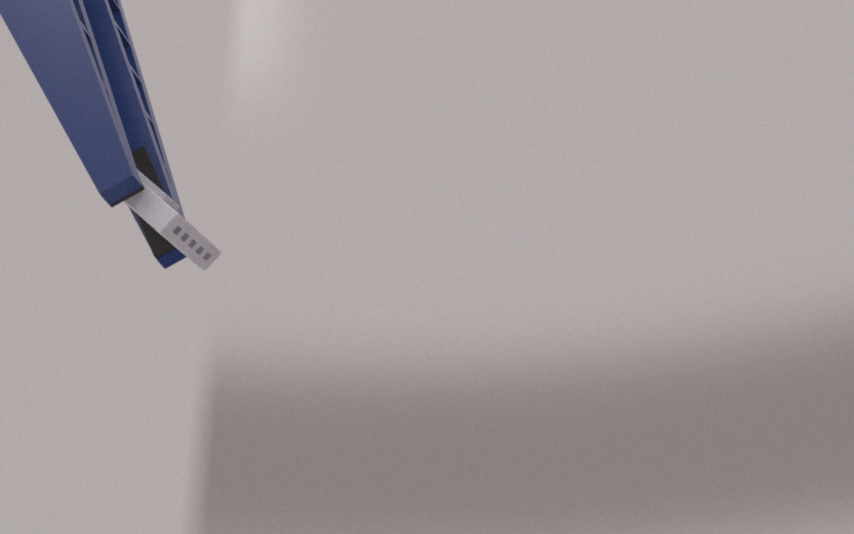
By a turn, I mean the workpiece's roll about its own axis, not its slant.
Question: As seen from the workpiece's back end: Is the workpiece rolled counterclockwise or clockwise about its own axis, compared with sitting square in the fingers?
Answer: clockwise
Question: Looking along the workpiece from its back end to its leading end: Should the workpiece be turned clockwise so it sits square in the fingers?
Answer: no
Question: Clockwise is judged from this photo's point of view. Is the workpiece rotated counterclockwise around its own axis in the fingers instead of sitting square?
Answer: yes
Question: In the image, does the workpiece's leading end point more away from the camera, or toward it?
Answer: toward
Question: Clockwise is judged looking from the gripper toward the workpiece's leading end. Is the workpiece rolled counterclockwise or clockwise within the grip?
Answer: clockwise
